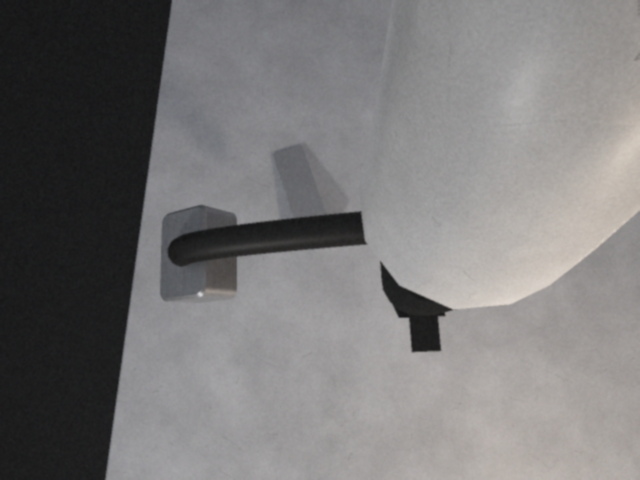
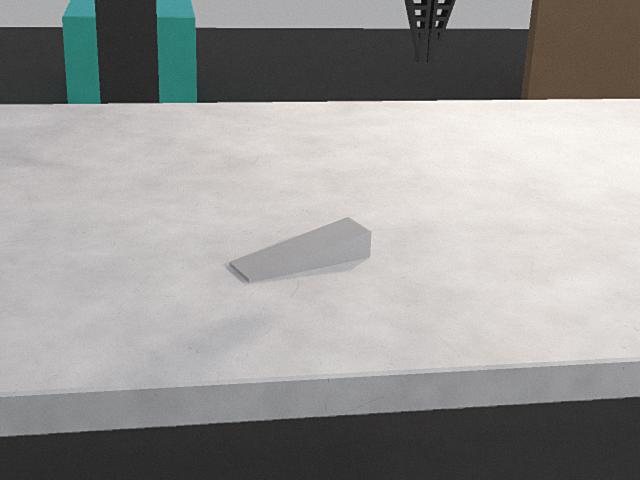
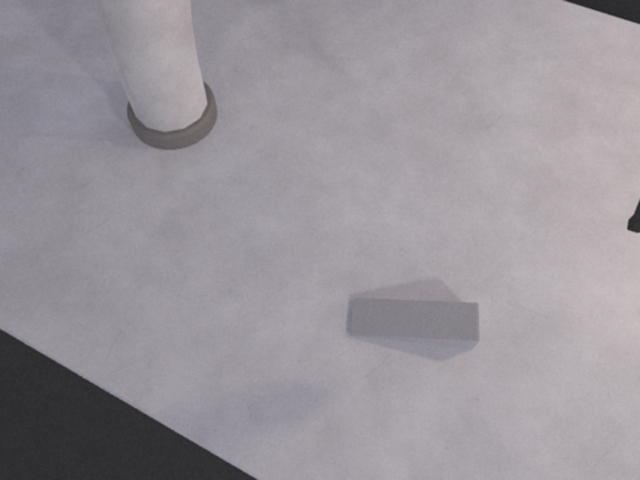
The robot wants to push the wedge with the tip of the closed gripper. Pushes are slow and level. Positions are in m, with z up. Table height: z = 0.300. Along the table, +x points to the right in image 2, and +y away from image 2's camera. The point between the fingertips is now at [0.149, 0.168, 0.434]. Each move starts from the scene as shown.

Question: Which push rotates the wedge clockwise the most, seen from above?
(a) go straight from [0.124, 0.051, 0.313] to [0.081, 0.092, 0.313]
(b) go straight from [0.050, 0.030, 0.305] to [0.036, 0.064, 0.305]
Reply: (b)
